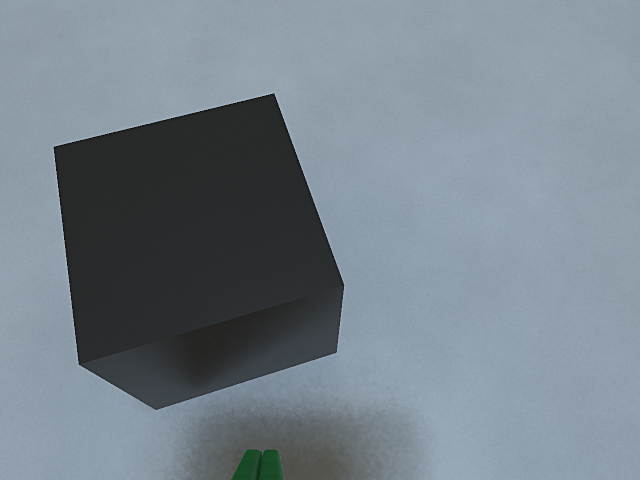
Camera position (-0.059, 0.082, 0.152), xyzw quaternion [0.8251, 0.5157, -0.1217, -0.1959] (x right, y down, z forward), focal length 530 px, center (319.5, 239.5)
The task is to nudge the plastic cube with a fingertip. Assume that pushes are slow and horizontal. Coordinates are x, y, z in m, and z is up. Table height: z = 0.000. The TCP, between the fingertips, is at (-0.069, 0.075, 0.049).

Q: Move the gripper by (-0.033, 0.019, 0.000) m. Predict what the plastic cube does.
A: It slides, and turns counterclockwise by about 15° (seen from above).

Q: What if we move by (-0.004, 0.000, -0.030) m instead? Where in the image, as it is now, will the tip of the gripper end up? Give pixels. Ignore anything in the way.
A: (269, 461)

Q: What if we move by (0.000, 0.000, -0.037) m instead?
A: (278, 479)
